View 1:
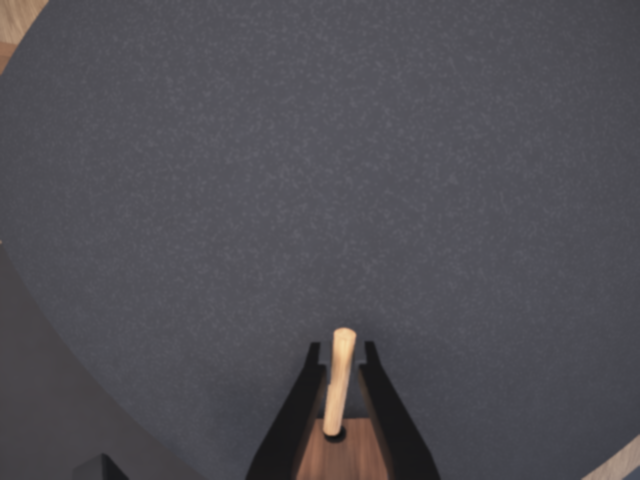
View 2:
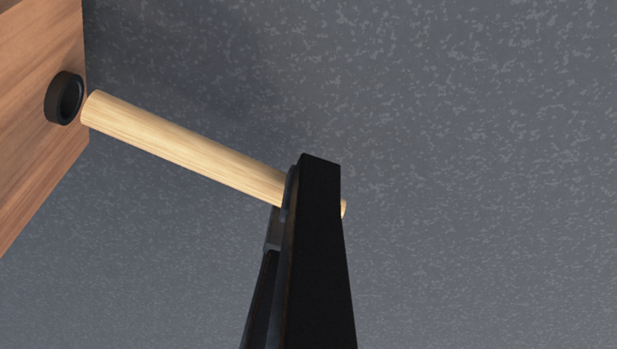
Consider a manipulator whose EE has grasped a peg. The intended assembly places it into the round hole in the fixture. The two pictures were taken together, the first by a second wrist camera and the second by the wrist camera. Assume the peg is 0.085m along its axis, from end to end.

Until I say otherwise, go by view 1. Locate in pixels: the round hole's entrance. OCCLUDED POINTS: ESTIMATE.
(335, 432)

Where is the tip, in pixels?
(331, 428)

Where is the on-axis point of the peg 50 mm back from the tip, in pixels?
(338, 380)

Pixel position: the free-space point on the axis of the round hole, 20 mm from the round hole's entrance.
(334, 414)

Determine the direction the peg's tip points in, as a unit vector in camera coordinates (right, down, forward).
[-0.06, 0.94, 0.33]

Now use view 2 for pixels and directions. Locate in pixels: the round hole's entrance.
(71, 100)

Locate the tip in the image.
(90, 106)

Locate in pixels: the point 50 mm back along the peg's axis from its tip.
(244, 173)

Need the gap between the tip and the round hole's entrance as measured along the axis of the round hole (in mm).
7.1 mm

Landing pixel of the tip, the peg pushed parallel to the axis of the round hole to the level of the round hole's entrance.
(66, 98)

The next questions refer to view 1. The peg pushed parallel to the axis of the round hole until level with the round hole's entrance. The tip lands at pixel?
(331, 434)

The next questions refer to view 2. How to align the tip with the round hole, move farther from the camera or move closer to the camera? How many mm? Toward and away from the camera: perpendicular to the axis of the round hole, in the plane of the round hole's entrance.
farther, 3.5 mm

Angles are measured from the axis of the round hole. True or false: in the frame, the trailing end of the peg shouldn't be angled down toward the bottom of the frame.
True

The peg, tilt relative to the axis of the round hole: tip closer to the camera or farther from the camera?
closer

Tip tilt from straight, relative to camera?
2.7° toward the camera.

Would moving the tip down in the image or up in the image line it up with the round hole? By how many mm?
0.0 mm

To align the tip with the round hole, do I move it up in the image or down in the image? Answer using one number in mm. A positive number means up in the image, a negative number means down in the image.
0.0

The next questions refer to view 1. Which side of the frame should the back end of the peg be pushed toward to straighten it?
Left

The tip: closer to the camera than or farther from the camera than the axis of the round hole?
closer

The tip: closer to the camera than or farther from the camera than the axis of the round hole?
closer
